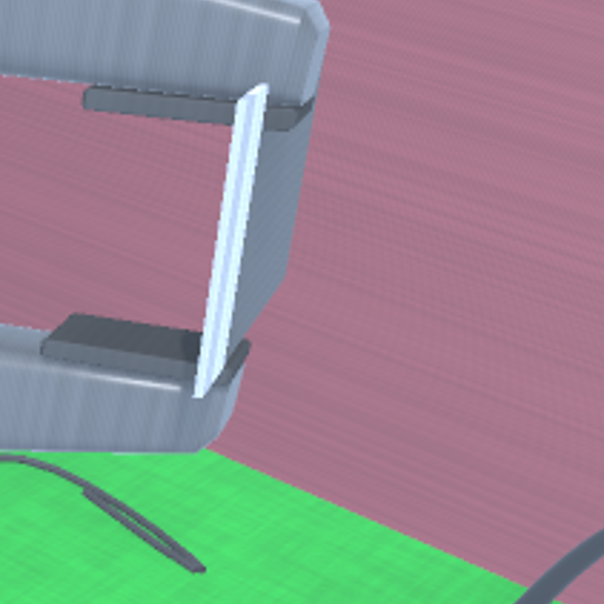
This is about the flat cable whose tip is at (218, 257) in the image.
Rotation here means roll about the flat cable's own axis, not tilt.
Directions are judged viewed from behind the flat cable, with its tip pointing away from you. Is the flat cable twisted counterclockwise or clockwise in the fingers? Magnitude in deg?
5.1° clockwise
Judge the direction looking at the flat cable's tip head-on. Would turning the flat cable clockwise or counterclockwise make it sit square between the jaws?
clockwise
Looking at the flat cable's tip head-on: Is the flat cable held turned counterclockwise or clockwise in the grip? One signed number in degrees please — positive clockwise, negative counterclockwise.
-5.1
